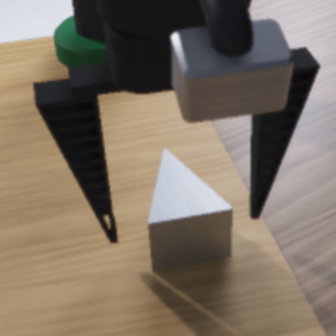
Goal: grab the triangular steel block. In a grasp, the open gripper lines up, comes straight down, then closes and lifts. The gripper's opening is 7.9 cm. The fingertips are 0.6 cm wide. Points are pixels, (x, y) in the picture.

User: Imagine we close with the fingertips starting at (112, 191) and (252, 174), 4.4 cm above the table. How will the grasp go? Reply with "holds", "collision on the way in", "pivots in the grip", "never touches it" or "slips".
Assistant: never touches it
